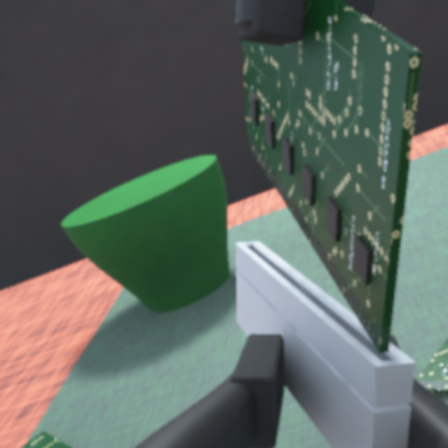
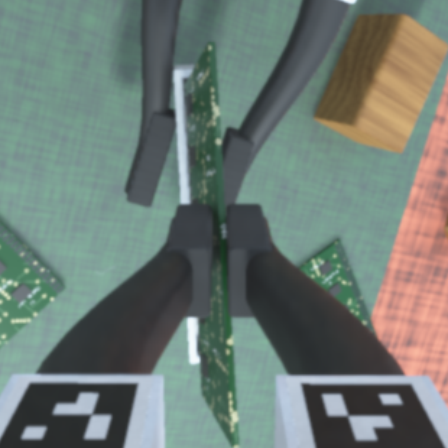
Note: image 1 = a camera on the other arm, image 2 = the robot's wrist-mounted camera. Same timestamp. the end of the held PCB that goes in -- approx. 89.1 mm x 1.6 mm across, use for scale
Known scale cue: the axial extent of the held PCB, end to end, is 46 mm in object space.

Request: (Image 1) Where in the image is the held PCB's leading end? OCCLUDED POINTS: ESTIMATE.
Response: (301, 225)
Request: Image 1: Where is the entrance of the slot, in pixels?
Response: (300, 285)
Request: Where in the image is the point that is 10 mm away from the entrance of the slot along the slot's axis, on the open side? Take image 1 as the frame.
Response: (301, 240)
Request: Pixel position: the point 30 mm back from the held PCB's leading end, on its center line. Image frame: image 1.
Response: (302, 76)
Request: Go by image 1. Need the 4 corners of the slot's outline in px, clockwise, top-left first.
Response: (247, 245), (254, 245), (390, 354), (379, 355)
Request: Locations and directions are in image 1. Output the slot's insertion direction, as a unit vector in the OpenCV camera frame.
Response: [-0.03, 0.93, 0.36]
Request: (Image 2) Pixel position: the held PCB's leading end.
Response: (195, 239)
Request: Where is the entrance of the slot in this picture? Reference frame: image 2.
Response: (193, 225)
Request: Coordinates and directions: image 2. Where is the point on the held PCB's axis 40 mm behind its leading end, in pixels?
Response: (219, 242)
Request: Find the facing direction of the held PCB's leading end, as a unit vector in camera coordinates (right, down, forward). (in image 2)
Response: [-0.16, 0.04, 0.99]
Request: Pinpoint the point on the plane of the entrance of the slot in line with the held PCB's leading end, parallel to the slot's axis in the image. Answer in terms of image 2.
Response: (193, 225)
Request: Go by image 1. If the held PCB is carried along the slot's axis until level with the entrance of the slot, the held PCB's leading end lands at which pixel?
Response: (300, 285)
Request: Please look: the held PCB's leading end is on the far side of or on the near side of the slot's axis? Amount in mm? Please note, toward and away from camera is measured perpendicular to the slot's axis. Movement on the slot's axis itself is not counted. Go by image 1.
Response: 0.0 mm
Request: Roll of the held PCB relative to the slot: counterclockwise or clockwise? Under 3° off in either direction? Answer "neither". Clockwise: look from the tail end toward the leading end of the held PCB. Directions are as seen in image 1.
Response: neither
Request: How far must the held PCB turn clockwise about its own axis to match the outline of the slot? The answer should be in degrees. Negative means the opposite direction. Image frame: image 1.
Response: -1
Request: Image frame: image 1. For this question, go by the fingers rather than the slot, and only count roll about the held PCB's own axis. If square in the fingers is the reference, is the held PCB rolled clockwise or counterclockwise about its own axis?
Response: counterclockwise
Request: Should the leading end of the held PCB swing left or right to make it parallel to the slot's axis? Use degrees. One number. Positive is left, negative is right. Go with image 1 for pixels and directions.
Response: 1
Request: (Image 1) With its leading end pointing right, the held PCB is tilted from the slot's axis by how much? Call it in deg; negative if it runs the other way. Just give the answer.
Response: 1
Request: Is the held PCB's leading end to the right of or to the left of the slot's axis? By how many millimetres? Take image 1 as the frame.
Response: 0.0 mm
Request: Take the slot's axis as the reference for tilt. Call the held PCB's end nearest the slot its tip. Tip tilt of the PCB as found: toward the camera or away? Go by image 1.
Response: As found, the tip is tilted 18° away from the camera.
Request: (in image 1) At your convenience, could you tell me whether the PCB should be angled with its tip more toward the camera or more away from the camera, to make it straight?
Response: Toward
